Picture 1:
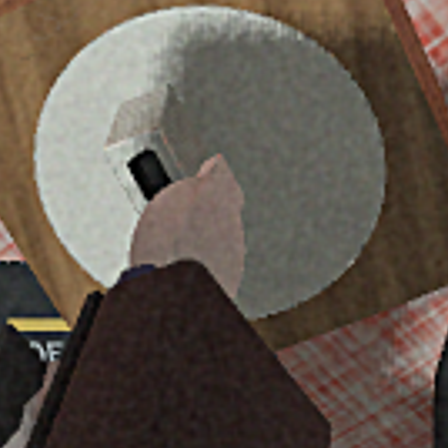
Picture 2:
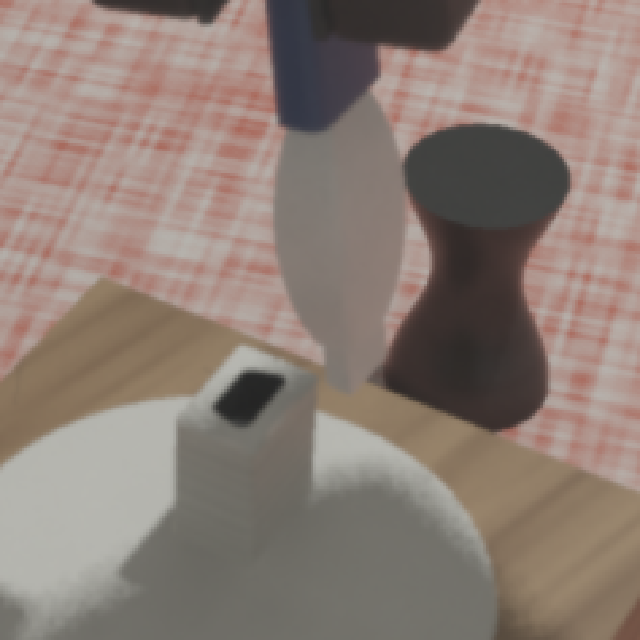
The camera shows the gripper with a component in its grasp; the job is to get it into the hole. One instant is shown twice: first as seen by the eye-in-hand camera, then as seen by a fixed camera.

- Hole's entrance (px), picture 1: (151, 178)
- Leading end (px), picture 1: (223, 179)
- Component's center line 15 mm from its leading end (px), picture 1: (194, 240)
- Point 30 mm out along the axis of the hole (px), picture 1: (123, 300)
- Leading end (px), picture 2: (355, 371)
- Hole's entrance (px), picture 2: (247, 395)
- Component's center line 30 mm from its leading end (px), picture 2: (329, 93)
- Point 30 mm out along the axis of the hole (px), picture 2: (256, 151)
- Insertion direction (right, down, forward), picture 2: [-0.01, 0.79, 0.62]
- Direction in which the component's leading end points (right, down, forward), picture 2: [0.11, 0.85, 0.51]
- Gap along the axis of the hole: 9 mm
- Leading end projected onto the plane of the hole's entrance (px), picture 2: (350, 439)
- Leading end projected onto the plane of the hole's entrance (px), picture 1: (226, 149)

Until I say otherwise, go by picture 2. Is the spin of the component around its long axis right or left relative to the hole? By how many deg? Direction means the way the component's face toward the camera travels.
Left, 0.6°

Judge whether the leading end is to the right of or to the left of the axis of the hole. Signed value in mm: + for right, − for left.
10

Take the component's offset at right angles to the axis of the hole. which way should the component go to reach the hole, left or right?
left

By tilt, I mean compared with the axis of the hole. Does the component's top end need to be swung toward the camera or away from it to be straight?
The top end needs to be swung toward the camera.

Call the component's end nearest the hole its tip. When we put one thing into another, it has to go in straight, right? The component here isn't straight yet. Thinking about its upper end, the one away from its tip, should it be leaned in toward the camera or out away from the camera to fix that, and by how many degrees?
In toward the camera, 6.7 degrees.

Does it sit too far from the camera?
No.

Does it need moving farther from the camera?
Yes.
